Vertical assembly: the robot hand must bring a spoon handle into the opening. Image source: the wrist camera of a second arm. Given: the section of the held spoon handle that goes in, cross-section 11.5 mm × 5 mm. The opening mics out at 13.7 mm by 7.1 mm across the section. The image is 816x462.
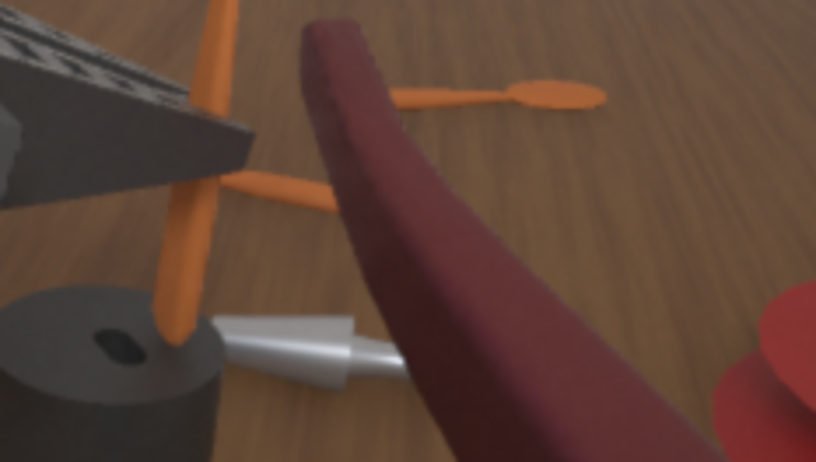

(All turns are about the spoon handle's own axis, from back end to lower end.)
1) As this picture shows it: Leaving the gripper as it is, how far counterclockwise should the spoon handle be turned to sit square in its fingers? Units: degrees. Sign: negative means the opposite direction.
0

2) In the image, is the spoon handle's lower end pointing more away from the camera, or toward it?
away
